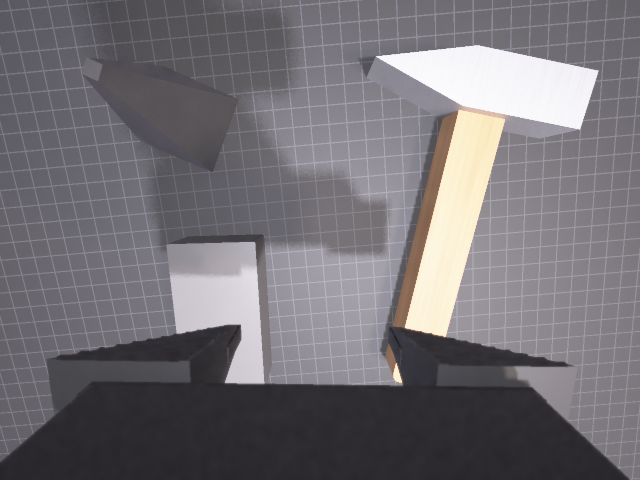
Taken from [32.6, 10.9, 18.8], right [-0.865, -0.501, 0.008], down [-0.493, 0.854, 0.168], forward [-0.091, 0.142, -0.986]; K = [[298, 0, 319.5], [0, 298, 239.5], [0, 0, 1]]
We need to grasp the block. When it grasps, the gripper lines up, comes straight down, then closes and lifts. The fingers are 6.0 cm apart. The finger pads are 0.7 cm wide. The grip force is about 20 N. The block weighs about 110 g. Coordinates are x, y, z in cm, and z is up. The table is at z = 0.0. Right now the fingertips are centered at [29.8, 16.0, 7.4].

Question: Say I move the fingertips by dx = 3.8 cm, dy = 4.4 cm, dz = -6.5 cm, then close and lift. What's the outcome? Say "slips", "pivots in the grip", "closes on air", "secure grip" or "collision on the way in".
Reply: secure grip
